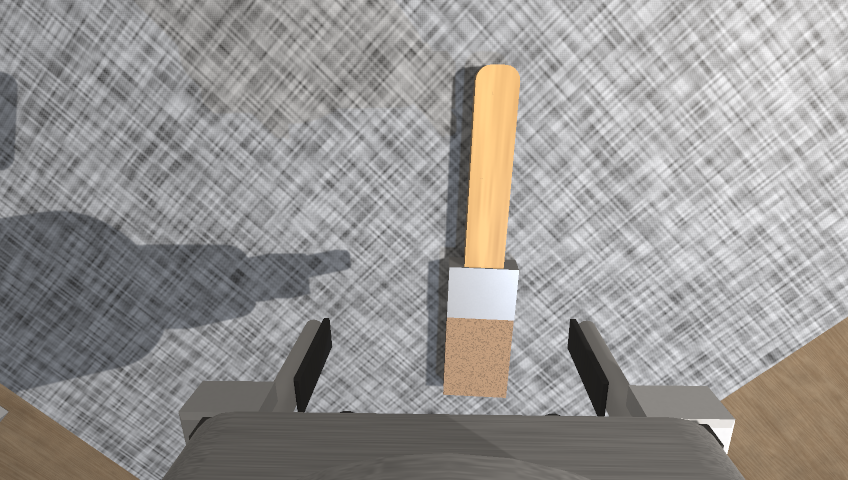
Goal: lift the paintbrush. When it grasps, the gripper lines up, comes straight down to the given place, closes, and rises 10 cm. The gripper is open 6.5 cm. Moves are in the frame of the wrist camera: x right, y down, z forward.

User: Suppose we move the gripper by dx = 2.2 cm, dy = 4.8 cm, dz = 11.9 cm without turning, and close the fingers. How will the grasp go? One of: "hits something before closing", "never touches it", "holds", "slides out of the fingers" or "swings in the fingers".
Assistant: holds

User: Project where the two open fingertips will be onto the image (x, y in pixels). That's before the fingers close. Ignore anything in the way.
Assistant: (417, 379) and (541, 380)

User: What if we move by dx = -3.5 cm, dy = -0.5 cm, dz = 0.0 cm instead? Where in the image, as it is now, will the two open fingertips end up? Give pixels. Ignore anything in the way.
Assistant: (206, 315) and (440, 315)

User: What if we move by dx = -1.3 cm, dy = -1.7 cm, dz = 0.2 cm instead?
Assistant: (285, 269) and (517, 269)

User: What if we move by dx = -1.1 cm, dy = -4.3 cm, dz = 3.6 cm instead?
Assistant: (320, 189) and (506, 187)

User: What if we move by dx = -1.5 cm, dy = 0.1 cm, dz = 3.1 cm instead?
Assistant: (304, 317) and (496, 318)
